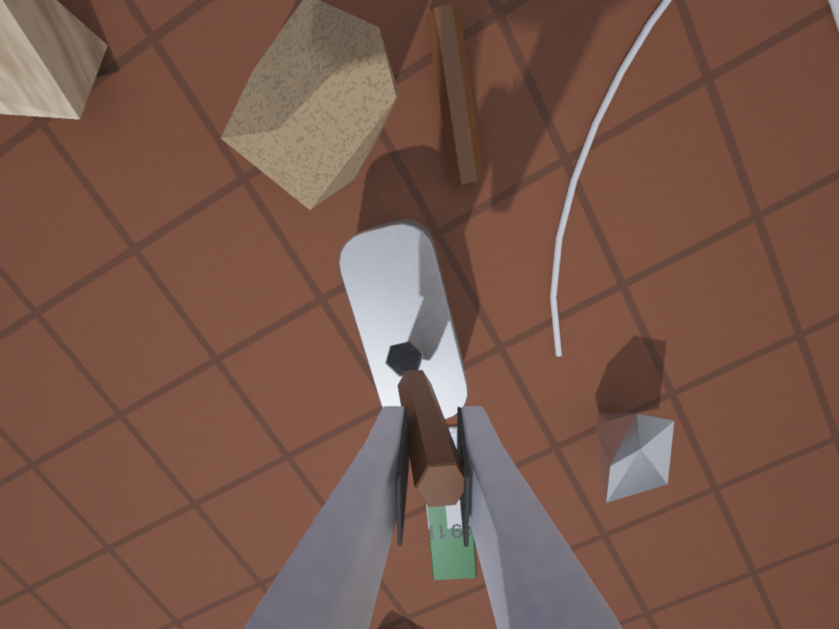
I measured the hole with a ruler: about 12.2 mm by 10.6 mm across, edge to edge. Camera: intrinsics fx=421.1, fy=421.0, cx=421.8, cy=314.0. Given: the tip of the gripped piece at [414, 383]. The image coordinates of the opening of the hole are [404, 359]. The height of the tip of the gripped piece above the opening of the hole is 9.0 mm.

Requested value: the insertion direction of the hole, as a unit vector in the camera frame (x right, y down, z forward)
[0.02, -0.27, 0.96]
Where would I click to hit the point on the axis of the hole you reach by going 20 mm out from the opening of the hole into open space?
[399, 385]
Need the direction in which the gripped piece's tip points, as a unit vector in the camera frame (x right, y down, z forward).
[-0.12, -0.21, 0.97]
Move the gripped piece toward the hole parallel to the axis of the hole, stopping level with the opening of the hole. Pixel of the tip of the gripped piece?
[415, 372]
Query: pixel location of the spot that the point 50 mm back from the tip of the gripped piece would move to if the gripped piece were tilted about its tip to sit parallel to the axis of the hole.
[403, 495]
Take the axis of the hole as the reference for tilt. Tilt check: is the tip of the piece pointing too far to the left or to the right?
left
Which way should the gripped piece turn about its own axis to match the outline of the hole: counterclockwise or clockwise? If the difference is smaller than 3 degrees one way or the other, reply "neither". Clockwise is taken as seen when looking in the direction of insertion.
Counterclockwise
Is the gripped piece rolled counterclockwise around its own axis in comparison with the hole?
No
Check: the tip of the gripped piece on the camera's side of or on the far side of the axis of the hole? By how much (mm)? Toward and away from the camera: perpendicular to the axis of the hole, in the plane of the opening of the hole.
Far side, 4.0 mm
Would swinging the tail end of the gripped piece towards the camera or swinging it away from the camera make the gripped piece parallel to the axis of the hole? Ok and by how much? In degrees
Away, 4.3 degrees
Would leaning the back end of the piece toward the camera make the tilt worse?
Yes
